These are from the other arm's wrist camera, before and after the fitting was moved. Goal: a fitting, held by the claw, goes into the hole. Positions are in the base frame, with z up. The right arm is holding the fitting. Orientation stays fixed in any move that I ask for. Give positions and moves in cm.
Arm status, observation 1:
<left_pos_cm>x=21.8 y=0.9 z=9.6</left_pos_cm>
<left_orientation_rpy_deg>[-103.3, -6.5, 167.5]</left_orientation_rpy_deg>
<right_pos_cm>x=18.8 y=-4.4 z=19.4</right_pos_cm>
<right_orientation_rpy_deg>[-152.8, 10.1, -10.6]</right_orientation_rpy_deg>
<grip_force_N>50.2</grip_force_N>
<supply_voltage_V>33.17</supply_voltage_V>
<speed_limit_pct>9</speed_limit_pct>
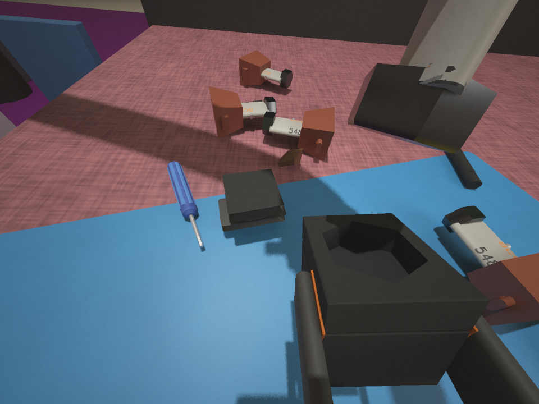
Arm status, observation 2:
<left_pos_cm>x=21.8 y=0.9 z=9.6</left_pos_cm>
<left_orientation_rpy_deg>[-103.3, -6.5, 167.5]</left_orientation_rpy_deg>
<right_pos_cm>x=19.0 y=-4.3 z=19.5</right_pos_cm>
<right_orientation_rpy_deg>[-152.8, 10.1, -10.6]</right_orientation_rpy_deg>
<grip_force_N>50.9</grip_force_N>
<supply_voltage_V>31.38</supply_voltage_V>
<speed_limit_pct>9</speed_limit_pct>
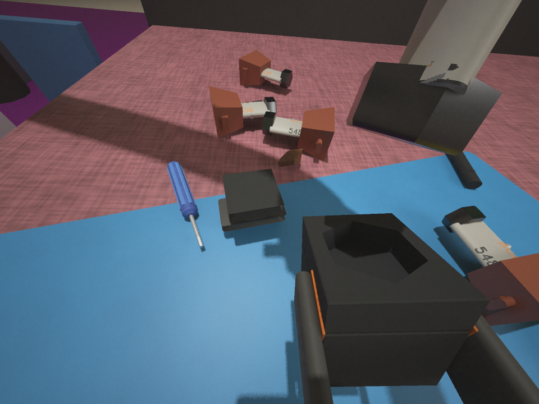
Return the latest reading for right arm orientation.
[-152.8, 10.1, -10.6]

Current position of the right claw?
x=19.0 y=-4.3 z=19.5

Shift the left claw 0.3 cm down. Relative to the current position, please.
x=0.0 y=0.0 z=-0.3
